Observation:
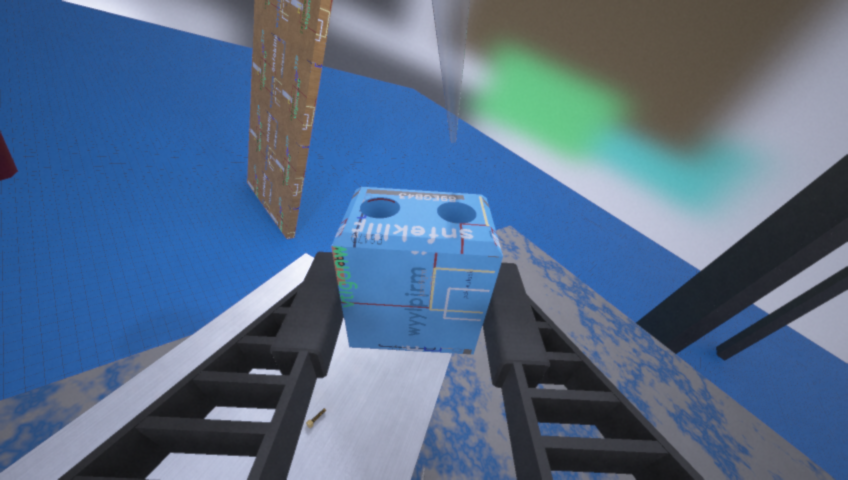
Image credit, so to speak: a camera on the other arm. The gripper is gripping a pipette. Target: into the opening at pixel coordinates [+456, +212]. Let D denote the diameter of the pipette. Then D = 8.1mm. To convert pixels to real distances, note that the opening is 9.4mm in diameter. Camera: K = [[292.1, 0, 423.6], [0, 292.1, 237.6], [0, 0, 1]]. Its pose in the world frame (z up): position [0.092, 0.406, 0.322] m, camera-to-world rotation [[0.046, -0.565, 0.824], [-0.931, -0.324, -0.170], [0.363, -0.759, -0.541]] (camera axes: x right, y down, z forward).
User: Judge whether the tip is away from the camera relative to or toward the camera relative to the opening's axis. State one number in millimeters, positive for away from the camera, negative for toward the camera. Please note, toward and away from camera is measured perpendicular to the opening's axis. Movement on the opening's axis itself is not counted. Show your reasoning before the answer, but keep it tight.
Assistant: Tip at (453, 141), opening at (456, 212)
Gap along the axis ≈ 8.5 mm
Pushed straight in, it lands at (449, 169)
Its miss has a component of 41.2 px away from the camera
Scale that way ≈ 1.76 px/mm
Offset = 41.2 / 1.76 = 23.4 mm
So: +23.4
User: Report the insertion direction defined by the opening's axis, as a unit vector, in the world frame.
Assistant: [0.06, -0.30, -0.95]
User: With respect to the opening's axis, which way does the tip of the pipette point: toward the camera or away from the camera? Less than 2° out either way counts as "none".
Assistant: Away
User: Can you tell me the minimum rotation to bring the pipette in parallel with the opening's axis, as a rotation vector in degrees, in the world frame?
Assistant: [8, 18, -5]
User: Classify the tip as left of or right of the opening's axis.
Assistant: Left
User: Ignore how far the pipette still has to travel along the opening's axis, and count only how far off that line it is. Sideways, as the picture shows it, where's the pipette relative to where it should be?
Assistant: Too far left
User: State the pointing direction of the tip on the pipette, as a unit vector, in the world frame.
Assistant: [0.38, -0.41, -0.83]
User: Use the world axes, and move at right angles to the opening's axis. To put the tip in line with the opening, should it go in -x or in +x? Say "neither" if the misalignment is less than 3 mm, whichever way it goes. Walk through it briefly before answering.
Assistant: Move right ≈ 3.3 mm, along [-0.09, -0.95, 0.30]
Move away from the camera ≈ -23.4 mm, along [0.99, -0.07, 0.08]
x: 3.3 × -0.09 + -23.4 × 0.99 = -23.5 mm
So: -x
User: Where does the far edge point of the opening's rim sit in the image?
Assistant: (457, 202)
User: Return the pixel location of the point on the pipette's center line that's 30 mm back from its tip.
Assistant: (451, 15)
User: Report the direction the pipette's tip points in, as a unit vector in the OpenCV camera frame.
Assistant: [0.10, 0.55, 0.83]
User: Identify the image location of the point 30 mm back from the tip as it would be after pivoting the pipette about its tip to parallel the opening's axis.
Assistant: (469, 5)
